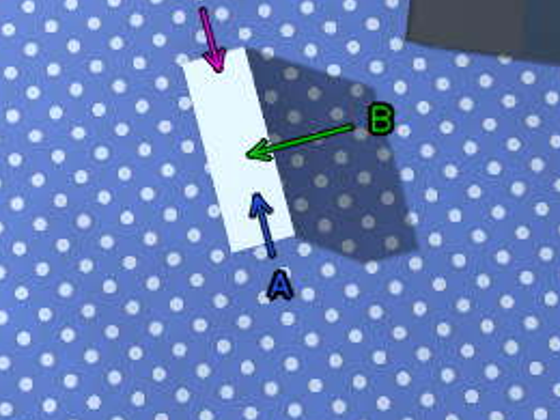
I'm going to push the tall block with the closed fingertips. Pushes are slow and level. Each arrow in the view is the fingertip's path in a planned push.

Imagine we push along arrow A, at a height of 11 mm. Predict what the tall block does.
It slides along with almost no turn.
